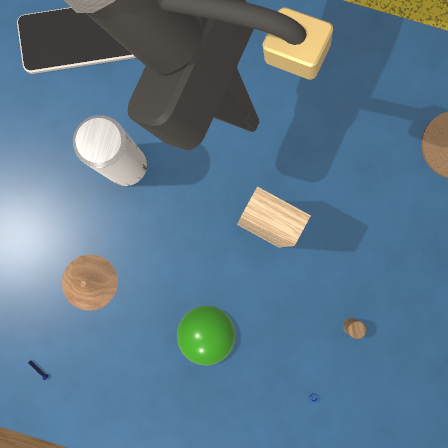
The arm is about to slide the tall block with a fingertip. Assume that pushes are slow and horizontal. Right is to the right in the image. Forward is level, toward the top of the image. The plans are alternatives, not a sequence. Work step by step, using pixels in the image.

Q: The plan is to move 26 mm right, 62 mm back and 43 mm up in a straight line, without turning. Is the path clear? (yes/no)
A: Path of the gripper's tip: [254, 125] to [285, 178]
Height above the table: 115 mm to 157 mm
Nothing is in the way.
Answer: yes

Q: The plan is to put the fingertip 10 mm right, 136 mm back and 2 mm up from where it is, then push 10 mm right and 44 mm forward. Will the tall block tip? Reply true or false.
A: Center of mass: [269, 220]
Path: [264, 257] to [274, 214]
The push is 117 mm up, and the edge of the base is 20 mm past the center of mass.
Tipping takes table friction over about 0.2, and most tables have more.
Answer: true

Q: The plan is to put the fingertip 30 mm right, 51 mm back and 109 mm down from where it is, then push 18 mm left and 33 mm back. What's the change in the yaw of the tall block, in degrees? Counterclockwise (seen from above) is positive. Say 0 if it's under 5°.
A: Center of mass: [269, 220]
Path: [272, 189] to [258, 215]
Looking along the push, its line passes 12 mm right of the center of mass.
Pushing on the right turns it counterclockwise.
Answer: 37

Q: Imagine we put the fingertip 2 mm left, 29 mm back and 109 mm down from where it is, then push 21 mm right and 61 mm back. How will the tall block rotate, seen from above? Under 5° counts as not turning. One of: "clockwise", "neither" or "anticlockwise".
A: Center of mass: [269, 220]
Path: [247, 172] to [264, 220]
Looking along the push, its line passes 1 mm left of the center of mass.
The fingertip meets that side 48° from head-on, so it slides along it, and the force ends up right of the center of mass.
That turns it counterclockwise.
Answer: anticlockwise
